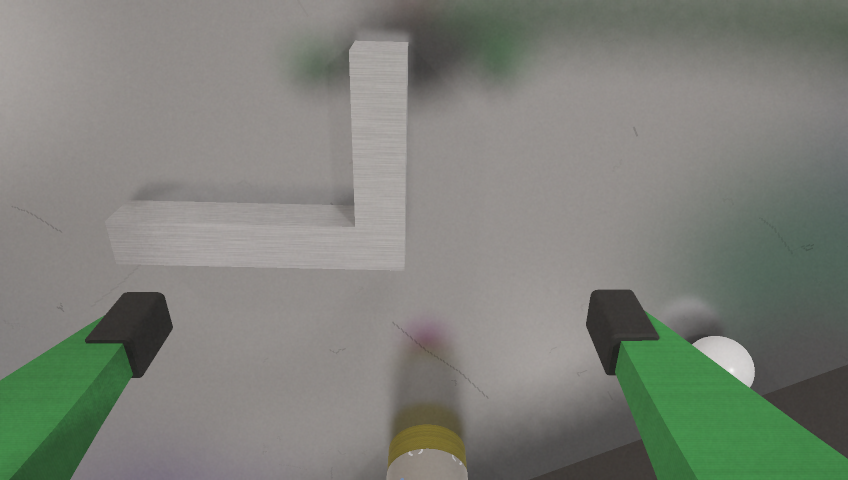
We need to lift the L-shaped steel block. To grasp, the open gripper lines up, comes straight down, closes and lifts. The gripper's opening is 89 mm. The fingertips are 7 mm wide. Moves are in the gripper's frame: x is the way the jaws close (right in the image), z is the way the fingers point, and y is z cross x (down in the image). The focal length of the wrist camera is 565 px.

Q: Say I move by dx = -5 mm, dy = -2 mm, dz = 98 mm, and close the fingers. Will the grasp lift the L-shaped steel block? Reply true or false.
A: true

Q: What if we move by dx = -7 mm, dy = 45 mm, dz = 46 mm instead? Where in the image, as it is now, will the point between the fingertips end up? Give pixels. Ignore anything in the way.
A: [373, 342]

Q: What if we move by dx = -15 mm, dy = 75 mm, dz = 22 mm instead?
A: [345, 466]

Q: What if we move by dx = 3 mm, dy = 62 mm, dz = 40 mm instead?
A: [406, 393]

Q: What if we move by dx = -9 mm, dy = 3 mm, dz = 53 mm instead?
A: [361, 213]
